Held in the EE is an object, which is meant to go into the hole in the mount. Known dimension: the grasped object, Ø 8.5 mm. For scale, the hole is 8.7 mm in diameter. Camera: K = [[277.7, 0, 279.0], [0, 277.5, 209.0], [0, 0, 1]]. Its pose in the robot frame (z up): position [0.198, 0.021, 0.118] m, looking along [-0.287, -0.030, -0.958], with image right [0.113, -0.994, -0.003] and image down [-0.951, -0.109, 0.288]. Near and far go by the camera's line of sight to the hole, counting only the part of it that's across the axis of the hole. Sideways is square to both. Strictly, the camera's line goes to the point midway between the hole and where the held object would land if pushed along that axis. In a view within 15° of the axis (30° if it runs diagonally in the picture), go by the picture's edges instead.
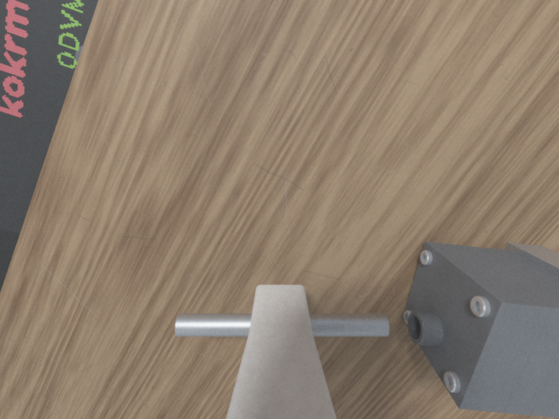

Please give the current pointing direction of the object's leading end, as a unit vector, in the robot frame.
[0.11, -0.99, 0.00]
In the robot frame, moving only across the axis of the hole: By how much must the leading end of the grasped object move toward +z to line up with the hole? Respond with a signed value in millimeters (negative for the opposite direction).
-0.6
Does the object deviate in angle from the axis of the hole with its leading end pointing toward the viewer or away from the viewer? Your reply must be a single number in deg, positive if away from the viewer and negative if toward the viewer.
-4
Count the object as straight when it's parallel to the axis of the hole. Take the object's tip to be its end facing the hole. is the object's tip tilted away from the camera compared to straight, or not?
no
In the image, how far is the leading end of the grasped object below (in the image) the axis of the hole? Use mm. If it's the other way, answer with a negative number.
0.1
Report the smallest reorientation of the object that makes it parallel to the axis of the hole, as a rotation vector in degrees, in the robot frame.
[0, 0, -6]
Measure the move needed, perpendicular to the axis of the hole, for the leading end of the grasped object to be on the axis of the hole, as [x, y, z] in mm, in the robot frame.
[-0.3, 0.0, -0.6]
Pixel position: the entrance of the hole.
(414,327)
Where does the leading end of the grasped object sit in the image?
(385,324)
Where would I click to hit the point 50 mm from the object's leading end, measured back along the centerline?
(259,324)
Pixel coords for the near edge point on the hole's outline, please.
(420,327)
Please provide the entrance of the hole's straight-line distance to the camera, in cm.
13.3 cm
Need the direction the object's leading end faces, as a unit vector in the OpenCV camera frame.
[1.00, 0.00, 0.00]
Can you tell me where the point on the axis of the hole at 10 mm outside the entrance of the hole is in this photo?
(390,324)
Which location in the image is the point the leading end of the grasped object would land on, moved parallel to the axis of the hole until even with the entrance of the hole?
(415,327)
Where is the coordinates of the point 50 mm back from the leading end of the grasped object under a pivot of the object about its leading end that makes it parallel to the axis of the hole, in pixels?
(259,312)
